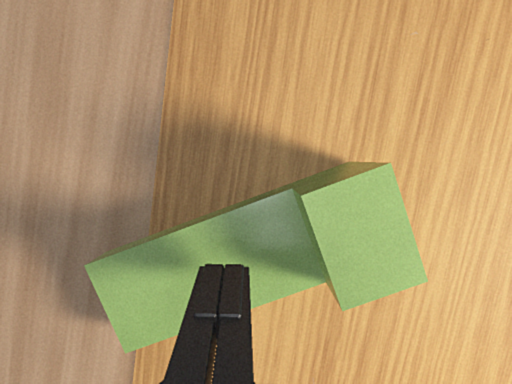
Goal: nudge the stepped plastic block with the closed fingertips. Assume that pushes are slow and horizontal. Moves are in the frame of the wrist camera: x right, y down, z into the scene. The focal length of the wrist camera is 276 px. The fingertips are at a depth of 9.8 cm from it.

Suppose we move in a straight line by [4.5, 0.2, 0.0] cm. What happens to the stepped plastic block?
It slides along with almost no turn.
